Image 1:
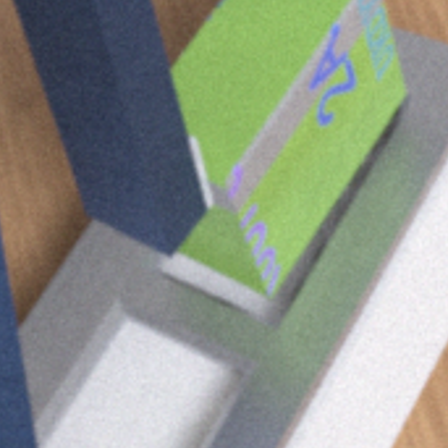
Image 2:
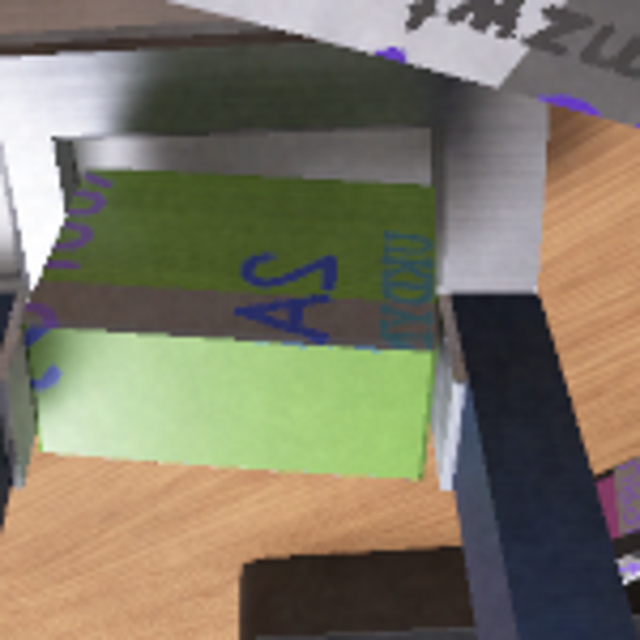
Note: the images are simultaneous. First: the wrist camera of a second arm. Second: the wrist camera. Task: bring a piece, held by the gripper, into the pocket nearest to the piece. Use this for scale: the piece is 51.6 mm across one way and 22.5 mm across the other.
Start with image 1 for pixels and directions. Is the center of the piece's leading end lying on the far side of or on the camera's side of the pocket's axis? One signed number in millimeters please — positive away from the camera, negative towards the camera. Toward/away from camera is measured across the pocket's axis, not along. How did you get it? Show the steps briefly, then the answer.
Image 1: leading end at (288, 172), pocket at (277, 180)
Image 2: leading end at (259, 237), pocket at (253, 213)
Let g be the gap along the axis, d the offset away from image 1's camera, and s the offset to the right in image 1
s ≈ 2.4 mm
In image 1 it looks 1.2 mm out along the axis: 0.57 g + 0.82 d - 0.01 s = 1.2
In image 2 it looks 3.6 mm out along the axis: 0.54 g - 0.61 d + 0.58 s = 3.6
Solving: g = 3.2 mm, d = -0.8 mm
So: -0.8

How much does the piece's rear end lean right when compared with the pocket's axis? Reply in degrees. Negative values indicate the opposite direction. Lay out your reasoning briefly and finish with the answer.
Leading end at (288, 172)
30 mm back along its center line: (258, 84)
If it were straight, that would be at (266, 79)
The difference has a component of 9.4 px left
At about 5.59 px/mm, that's 9.4 / 5.59 = 1.7 mm
Its rear end leans asin(1.7 / 30) = 3° that way, so its leading end points right
So: -3

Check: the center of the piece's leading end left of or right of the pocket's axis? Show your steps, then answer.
Leading end at (288, 172), pocket at (277, 180)
Gap along the axis ≈ 3.2 mm
Pushed straight in, it lands at (290, 181)
Its miss has a component of 12.7 px right
Scale that way ≈ 5.22 px/mm
Offset = 12.7 / 5.22 = 2.4 mm
So: Right

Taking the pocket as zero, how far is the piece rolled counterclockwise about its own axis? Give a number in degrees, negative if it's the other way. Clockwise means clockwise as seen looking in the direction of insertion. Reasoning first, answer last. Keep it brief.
Across its leading end, its midline runs from (221, 271) to (352, 78)
Matched to the pocket, that would run from (228, 275) to (344, 76)
So it's rolled about 4° clockwise
So: -4
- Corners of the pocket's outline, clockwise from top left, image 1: (281, 61), (400, 101), (272, 316), (152, 261)
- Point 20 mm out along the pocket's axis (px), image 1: (262, 120)
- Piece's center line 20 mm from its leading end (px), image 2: (244, 314)
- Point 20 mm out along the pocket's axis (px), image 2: (246, 290)
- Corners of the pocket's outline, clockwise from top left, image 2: (66, 147), (433, 134), (431, 276), (90, 285)
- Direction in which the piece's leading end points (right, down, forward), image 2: [0.11, -0.55, 0.83]
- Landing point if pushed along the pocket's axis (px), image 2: (260, 226)

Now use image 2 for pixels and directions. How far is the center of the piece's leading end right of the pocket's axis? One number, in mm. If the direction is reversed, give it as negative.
1.2

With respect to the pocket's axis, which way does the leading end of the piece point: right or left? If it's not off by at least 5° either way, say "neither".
neither
